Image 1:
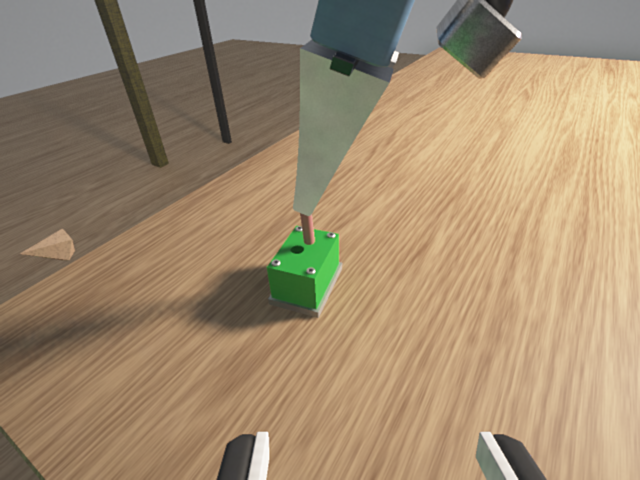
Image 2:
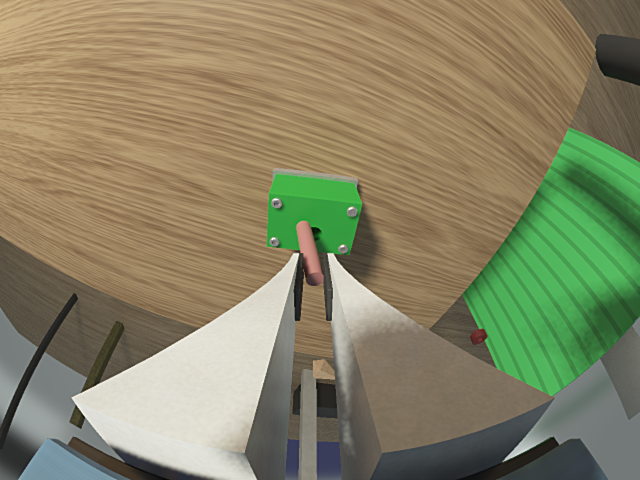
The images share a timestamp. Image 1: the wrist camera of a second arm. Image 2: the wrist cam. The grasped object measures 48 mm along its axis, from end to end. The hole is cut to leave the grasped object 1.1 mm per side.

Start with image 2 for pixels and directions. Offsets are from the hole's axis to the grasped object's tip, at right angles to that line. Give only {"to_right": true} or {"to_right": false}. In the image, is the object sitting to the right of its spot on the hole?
{"to_right": false}

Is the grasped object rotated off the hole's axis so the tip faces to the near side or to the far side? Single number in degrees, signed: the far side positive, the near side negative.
+1

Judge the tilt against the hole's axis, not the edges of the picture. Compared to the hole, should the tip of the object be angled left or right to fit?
Right.

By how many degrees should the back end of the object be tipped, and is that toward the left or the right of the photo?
8°, toward the left.

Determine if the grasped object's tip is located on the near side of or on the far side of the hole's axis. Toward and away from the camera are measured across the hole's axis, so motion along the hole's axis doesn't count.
near side
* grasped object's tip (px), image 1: [309, 241]
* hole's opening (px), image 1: [297, 249]
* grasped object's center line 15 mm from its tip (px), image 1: [307, 227]
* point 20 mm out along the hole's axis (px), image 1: [295, 229]
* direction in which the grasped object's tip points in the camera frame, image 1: [0.07, 0.68, 0.73]
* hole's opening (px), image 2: [313, 234]
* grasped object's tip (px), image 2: [303, 227]
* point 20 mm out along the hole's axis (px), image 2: [313, 252]
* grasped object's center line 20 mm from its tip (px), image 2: [307, 245]
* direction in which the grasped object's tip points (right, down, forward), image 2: [-0.15, -0.56, 0.82]
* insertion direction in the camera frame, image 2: [0.00, -0.57, 0.82]
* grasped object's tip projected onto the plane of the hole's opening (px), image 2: [303, 222]
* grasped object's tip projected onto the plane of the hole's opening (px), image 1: [309, 245]
